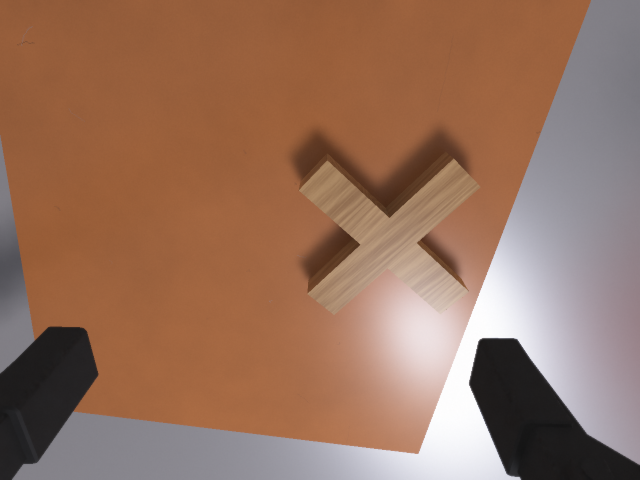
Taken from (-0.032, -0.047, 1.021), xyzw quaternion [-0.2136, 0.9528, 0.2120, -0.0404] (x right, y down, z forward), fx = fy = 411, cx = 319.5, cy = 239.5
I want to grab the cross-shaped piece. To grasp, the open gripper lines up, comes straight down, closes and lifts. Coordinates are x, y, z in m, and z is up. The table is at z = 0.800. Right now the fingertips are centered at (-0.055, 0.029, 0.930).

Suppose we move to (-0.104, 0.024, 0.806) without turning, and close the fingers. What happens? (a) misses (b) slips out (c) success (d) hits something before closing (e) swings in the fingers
c

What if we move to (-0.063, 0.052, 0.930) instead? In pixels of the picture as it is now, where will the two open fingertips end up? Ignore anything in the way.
(107, 416) and (454, 425)

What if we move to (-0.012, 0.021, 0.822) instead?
(124, 165) and (338, 170)
